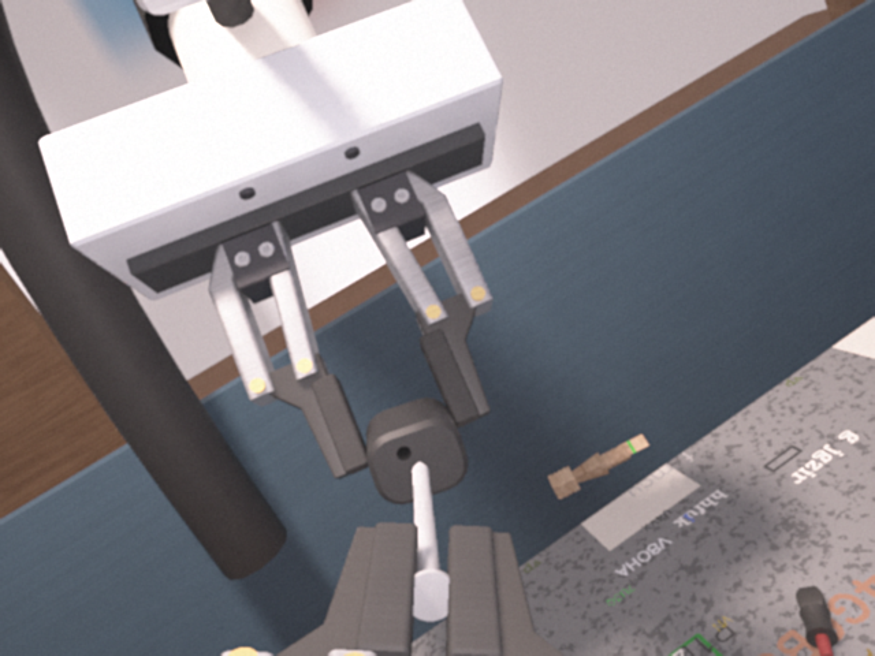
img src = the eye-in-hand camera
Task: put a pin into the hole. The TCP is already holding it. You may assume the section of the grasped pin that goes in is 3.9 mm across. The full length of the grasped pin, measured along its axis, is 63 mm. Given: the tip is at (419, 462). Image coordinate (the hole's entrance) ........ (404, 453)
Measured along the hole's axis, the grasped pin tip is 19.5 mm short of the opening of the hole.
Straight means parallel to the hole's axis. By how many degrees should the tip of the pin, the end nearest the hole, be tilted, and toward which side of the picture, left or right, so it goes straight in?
4° to the left
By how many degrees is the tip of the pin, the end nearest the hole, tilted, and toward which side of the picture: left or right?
4° to the right
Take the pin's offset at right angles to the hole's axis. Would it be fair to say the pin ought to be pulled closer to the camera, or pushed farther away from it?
pushed
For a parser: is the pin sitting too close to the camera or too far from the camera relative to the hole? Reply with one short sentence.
It is too close to the camera.
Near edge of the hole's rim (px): (402, 446)
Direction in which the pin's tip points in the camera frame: [-0.06, -0.15, 0.99]
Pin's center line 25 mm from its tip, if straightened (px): (430, 501)
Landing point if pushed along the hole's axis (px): (413, 439)
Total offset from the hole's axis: 4.8 mm
